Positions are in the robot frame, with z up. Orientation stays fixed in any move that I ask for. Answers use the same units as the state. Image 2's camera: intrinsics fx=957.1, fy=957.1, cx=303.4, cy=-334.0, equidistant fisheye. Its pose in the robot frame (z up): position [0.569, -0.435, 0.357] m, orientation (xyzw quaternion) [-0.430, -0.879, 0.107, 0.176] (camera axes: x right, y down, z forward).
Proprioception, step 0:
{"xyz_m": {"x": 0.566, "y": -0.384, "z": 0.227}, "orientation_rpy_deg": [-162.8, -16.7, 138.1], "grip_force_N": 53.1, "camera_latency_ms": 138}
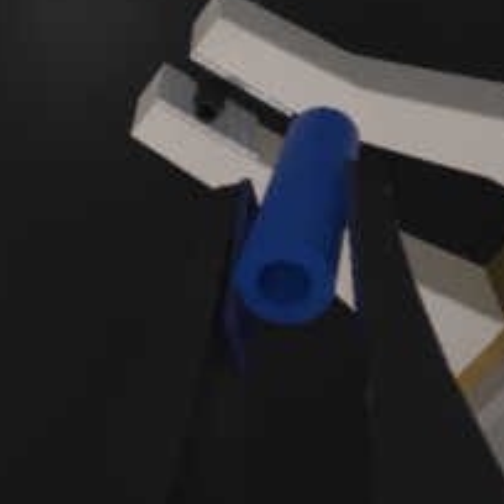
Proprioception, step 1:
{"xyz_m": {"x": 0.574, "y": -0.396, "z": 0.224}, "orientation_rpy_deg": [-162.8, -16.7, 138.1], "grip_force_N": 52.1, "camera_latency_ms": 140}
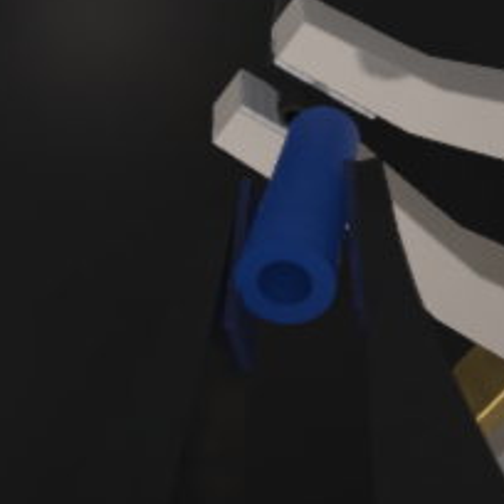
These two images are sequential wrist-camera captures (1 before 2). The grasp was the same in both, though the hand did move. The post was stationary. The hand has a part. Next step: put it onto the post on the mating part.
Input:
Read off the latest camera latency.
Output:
140 ms
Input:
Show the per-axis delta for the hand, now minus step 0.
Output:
{"x": 0.008, "y": -0.012, "z": -0.003}
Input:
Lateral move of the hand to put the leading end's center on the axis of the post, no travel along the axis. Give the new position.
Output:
{"x": 0.578, "y": -0.399, "z": 0.222}
